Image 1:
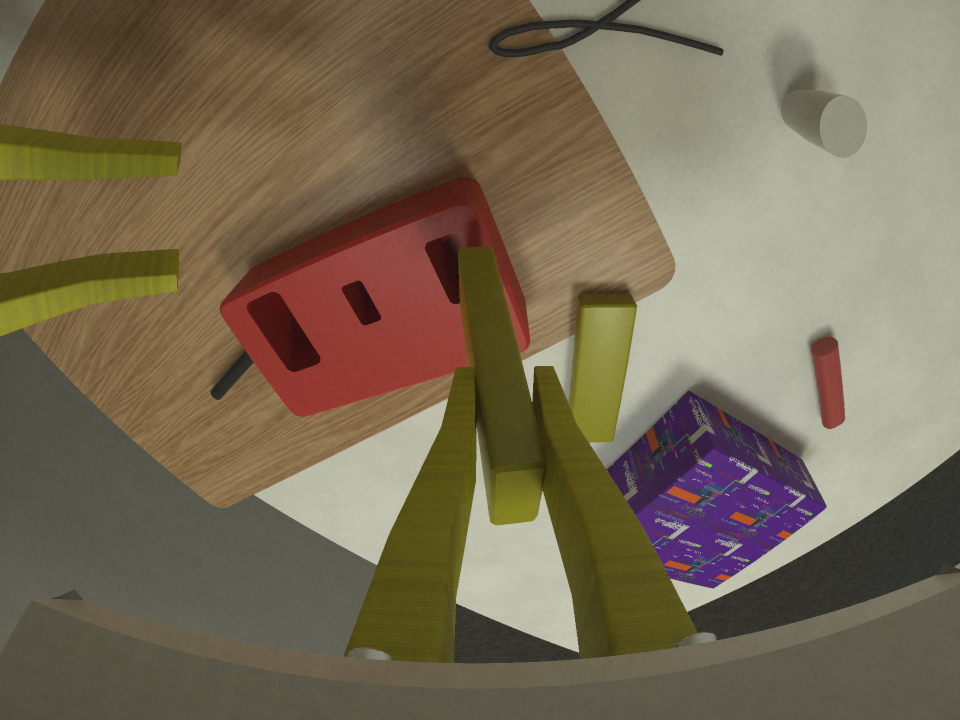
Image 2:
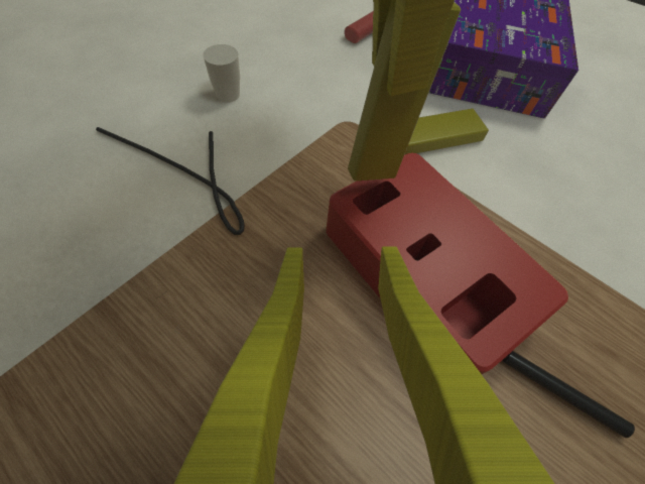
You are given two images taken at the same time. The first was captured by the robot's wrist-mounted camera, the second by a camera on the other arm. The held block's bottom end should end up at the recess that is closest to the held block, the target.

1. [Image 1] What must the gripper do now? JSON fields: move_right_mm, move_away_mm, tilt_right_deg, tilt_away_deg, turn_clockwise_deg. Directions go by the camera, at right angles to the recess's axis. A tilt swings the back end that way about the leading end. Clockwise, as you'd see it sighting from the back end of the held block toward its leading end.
{"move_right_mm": -7.8, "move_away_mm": 3.3, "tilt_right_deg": -8, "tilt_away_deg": -7, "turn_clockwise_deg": -20}
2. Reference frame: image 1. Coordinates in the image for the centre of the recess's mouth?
(454,270)
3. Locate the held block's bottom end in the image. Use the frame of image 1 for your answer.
(475,277)
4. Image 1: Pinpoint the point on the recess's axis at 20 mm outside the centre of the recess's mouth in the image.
(450,296)
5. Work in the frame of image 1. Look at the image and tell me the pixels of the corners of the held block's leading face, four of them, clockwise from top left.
(460,248), (490,246), (489,303), (462,306)
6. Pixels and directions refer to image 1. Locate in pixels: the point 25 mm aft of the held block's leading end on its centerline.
(484,324)
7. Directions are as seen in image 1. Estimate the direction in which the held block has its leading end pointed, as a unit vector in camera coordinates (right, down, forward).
[-0.11, -0.69, 0.71]
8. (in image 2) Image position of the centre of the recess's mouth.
(376,197)
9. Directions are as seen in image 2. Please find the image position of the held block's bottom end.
(371,173)
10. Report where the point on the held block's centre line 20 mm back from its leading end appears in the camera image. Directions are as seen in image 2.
(381,143)
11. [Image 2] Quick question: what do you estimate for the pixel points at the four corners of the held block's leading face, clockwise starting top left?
(348,169), (387,166), (394,178), (354,181)
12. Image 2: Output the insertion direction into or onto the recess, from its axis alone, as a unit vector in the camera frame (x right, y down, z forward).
[-0.06, 0.52, 0.85]
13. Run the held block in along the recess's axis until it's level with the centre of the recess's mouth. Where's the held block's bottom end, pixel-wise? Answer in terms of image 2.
(368,186)
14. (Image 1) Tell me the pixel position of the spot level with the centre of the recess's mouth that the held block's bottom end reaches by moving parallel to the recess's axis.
(476,264)
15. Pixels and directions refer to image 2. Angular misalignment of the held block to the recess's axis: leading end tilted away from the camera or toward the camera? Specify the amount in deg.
Toward, 10°
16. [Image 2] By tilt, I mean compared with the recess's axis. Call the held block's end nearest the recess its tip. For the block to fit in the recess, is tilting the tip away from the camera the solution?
Yes
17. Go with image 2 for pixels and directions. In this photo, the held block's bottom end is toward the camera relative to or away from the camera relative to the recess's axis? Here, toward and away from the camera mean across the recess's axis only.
Away
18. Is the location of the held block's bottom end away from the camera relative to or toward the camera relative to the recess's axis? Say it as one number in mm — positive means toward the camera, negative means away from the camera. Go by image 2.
-5.8
